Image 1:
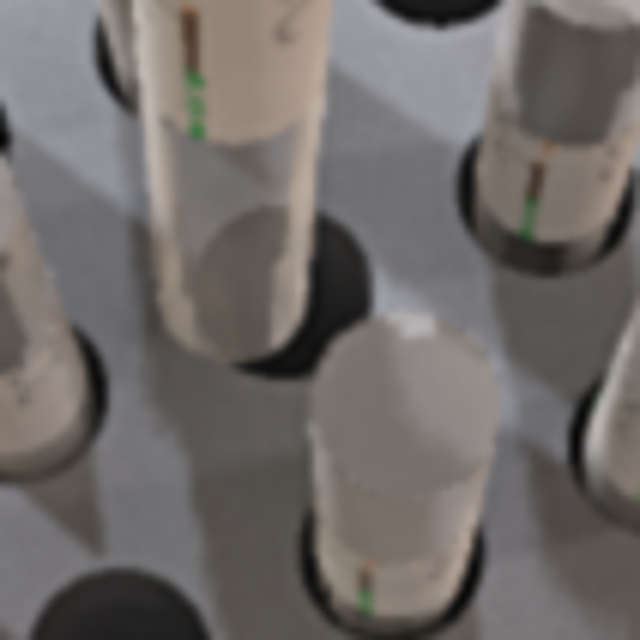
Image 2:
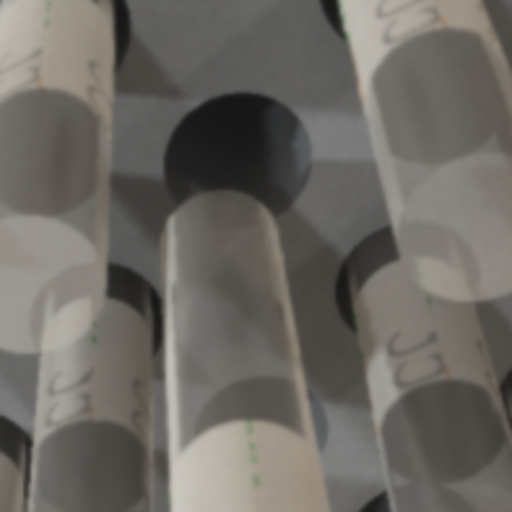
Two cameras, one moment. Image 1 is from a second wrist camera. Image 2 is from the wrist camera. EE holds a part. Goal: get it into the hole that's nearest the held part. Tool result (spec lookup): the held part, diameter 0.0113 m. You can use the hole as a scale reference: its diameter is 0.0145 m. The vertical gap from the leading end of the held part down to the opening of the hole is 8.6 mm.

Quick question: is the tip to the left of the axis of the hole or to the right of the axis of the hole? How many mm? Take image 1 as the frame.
4 mm left

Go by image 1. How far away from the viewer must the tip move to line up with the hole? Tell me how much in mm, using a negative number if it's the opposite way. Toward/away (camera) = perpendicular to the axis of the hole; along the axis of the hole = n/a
2

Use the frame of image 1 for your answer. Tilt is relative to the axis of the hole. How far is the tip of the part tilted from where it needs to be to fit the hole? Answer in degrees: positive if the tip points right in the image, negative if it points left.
-3°

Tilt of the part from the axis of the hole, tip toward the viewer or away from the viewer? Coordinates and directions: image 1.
toward

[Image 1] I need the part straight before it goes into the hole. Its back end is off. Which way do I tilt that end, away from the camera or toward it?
Toward the camera.
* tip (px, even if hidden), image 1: [231, 295]
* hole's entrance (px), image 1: [283, 291]
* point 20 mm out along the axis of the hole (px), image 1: [278, 218]
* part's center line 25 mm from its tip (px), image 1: [232, 179]
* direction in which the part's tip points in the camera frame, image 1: [0.00, 0.30, 0.95]
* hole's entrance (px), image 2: [237, 163]
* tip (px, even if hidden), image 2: [218, 241]
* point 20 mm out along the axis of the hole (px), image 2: [246, 257]
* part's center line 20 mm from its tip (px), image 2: [229, 333]
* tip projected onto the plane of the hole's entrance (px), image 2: [216, 202]
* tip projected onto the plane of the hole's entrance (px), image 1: [236, 323]

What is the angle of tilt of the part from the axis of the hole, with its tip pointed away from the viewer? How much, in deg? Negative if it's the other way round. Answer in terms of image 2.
4

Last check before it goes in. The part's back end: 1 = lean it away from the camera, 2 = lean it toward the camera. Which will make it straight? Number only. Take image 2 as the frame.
1

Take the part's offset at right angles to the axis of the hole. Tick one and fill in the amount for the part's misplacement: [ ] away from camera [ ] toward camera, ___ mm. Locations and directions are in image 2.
Away from camera, 4 mm
